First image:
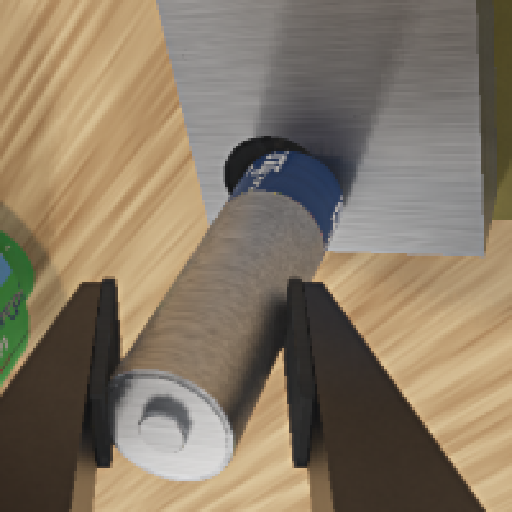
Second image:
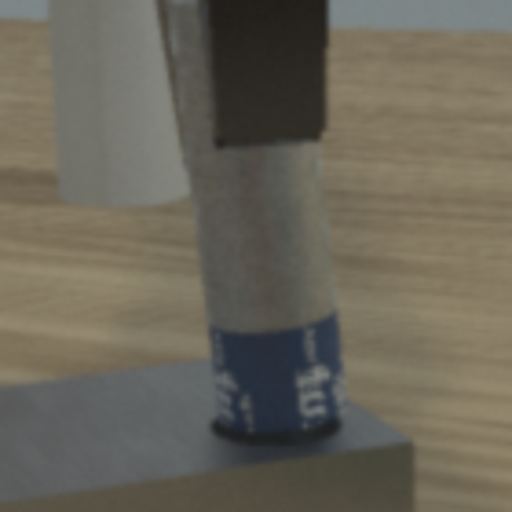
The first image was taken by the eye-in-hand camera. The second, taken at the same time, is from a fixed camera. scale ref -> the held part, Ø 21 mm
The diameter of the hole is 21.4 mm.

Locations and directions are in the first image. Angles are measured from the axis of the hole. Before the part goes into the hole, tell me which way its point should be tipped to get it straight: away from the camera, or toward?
Toward

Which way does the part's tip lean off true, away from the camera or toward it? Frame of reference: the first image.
Away

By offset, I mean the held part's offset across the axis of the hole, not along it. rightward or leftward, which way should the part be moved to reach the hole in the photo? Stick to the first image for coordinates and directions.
leftward

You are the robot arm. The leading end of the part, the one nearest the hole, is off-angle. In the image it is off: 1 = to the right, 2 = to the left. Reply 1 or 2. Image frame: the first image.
1

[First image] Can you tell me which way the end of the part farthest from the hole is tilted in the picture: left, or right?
Left
